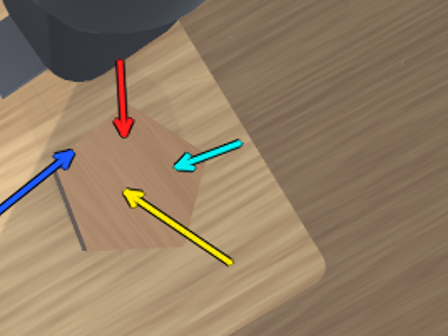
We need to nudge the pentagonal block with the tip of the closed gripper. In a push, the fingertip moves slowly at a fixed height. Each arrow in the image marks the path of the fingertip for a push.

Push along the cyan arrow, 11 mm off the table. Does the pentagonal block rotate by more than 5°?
No
